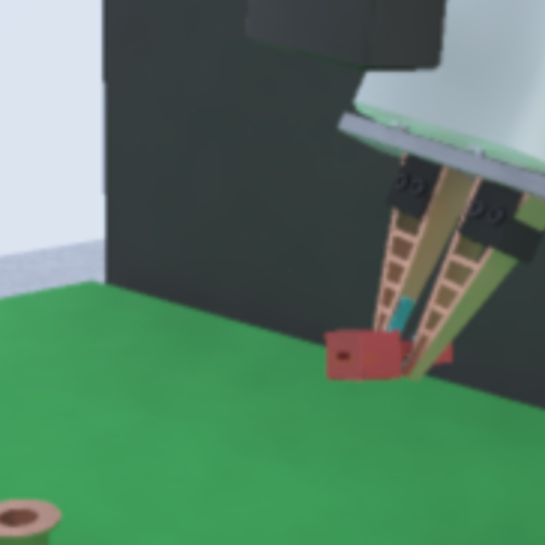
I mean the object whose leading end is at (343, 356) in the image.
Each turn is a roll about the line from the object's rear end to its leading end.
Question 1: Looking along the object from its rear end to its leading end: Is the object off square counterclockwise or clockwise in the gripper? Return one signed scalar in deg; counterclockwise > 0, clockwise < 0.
-20
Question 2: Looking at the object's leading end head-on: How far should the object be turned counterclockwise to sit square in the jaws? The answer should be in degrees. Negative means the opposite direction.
-20
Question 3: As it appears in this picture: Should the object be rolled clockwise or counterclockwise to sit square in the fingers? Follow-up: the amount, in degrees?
clockwise, 20°
